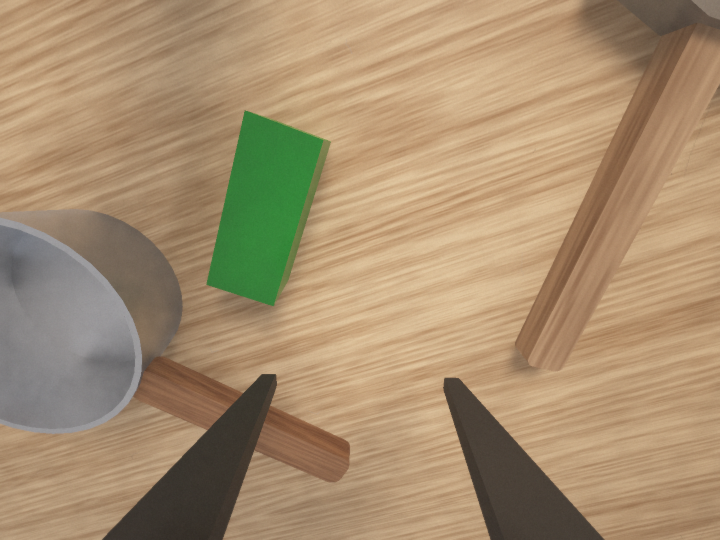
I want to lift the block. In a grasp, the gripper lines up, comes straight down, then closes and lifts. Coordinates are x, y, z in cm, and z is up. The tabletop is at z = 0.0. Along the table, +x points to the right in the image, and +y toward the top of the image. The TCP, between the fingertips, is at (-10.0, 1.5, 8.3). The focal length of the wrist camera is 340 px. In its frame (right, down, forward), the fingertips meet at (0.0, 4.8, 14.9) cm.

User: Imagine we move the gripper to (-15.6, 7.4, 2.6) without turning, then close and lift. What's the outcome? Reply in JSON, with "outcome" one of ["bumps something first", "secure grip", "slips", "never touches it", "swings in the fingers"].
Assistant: {"outcome": "secure grip"}
